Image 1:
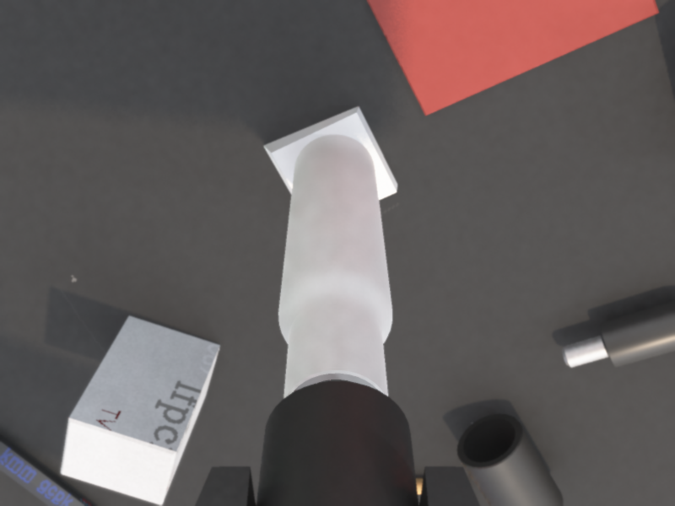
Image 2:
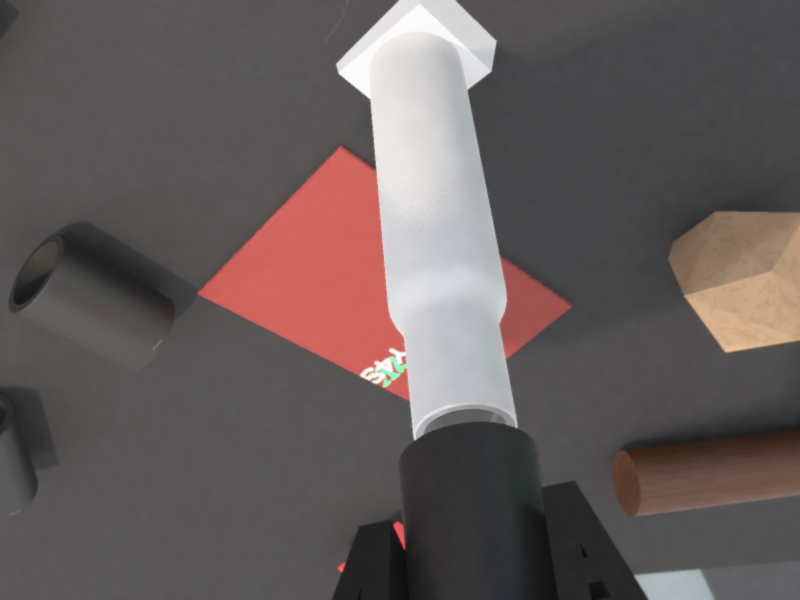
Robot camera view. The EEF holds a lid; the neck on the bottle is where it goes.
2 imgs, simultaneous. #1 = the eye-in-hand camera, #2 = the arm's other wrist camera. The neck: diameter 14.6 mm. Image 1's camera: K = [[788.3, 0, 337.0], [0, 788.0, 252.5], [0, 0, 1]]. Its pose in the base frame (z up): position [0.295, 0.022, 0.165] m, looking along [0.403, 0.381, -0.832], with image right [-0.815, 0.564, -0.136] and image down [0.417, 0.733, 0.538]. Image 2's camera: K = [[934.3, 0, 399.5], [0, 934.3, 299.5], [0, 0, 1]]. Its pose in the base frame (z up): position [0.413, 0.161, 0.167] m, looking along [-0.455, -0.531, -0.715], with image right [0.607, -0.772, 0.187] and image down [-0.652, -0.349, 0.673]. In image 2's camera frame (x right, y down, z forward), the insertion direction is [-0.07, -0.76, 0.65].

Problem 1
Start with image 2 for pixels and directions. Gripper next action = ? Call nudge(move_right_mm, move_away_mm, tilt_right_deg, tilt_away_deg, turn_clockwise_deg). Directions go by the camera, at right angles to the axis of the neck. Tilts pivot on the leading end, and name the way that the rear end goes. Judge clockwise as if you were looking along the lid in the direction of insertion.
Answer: nudge(0.2, 0.2, 0, 0, 0)
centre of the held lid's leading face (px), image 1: [337, 437]
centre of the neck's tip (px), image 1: [336, 414]
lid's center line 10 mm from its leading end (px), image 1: [337, 494]
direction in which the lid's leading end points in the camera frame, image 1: [0.00, -0.49, 0.87]
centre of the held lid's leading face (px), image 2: [467, 459]
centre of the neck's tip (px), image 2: [465, 432]
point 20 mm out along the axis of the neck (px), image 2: [484, 568]
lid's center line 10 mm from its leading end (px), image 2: [477, 526]
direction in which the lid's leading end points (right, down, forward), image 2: [-0.08, -0.75, 0.65]
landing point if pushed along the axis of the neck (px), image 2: [464, 432]
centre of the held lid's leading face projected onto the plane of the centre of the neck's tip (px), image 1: [337, 415]
